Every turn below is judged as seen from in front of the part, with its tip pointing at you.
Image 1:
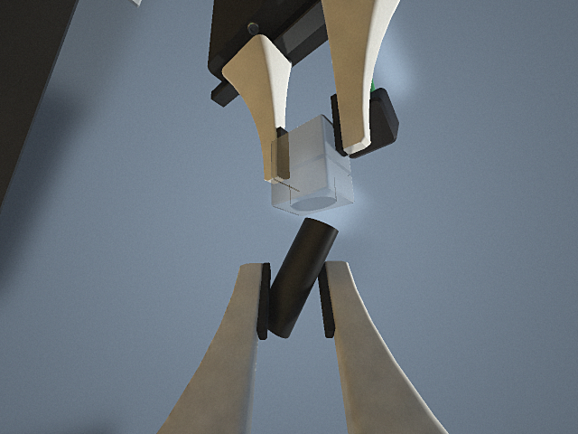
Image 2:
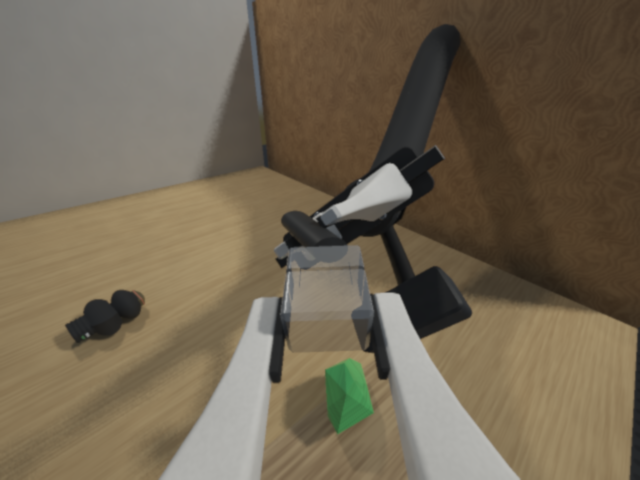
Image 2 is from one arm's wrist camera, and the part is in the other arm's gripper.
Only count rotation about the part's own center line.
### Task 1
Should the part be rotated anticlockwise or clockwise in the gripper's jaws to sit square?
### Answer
Clockwise

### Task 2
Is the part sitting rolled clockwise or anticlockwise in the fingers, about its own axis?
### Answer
Anticlockwise
